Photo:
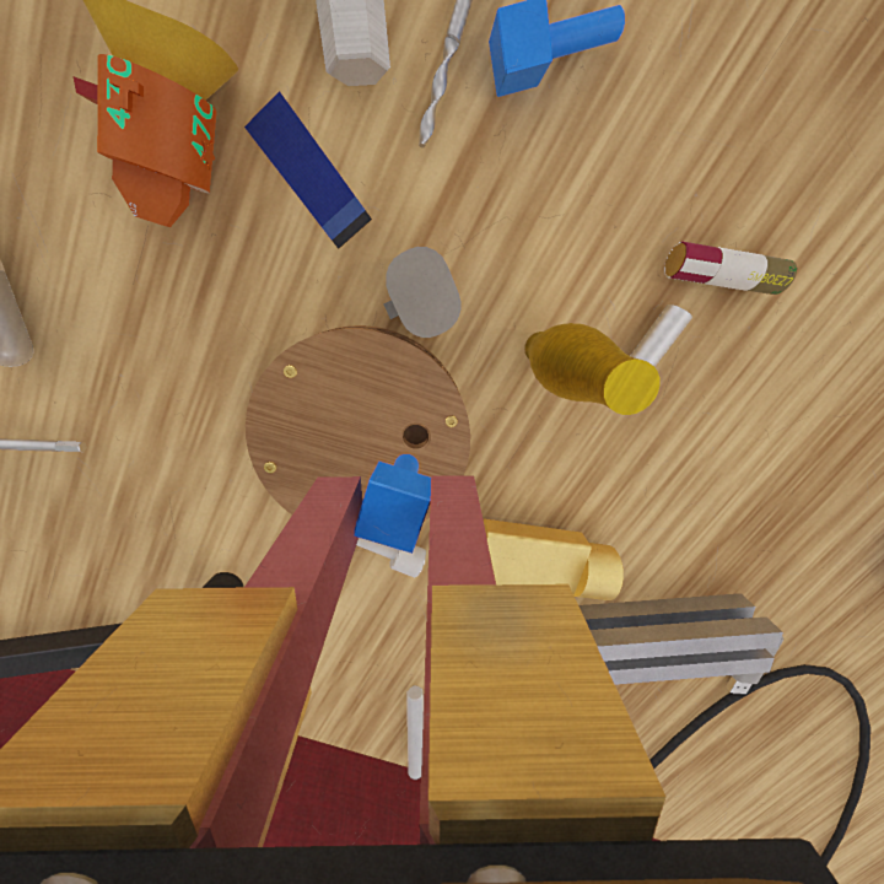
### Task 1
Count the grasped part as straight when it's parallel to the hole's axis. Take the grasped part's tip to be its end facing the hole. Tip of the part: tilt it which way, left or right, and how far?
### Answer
3.8° to the left
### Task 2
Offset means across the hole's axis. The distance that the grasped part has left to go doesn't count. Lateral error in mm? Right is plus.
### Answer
-3.0 mm
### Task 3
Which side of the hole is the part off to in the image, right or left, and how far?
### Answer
Left, 3.0 mm
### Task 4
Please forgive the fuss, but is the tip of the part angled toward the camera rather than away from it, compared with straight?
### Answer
No
